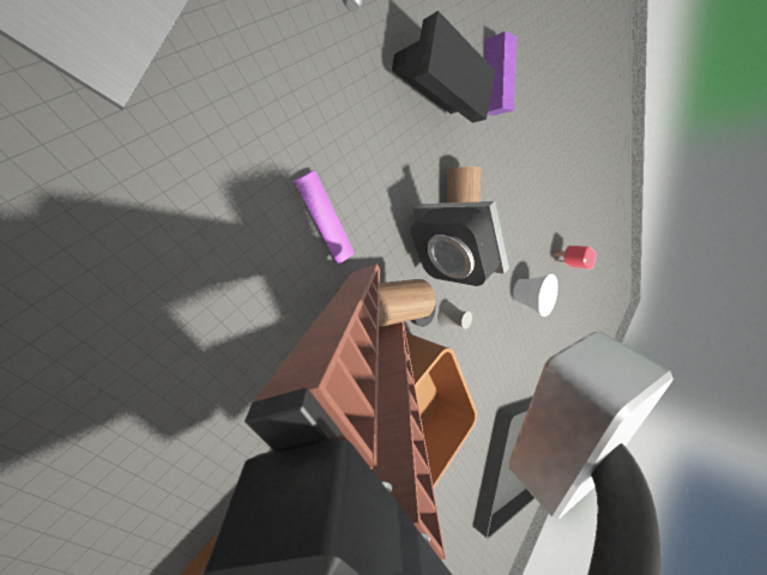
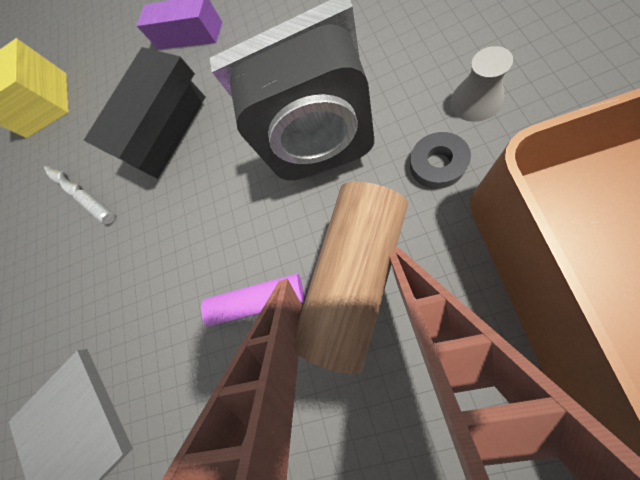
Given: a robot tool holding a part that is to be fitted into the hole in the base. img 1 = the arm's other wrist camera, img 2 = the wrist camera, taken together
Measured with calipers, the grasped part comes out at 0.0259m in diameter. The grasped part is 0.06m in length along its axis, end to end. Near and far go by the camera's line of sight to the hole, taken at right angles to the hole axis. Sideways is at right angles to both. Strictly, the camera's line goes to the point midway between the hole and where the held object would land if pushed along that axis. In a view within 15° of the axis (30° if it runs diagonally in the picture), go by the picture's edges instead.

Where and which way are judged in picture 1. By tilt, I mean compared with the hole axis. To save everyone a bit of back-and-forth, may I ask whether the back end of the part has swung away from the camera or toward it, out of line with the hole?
Toward
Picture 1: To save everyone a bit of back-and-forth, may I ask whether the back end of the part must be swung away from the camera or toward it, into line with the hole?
Away
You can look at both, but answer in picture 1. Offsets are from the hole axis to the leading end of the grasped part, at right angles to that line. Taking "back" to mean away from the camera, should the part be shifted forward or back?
forward
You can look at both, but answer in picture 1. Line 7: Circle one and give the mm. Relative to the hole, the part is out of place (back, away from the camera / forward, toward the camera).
Back, away from the camera, 16 mm
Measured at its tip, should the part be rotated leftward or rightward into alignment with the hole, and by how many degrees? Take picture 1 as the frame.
Leftward, 25°
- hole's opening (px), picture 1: [448, 257]
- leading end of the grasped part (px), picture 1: [420, 298]
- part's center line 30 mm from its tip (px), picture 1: [386, 303]
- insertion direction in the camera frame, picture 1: [0.66, -0.60, 0.46]
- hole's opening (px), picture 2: [314, 137]
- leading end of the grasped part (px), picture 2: [373, 197]
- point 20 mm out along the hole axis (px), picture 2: [326, 182]
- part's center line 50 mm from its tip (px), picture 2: [334, 327]
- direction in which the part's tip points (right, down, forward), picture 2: [0.30, -0.95, 0.12]
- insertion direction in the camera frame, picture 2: [-0.22, -0.93, 0.29]
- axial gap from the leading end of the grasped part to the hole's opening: 28 mm
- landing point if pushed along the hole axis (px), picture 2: [354, 137]
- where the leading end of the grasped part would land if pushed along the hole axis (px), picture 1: [444, 274]
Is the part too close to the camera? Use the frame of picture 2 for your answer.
No.
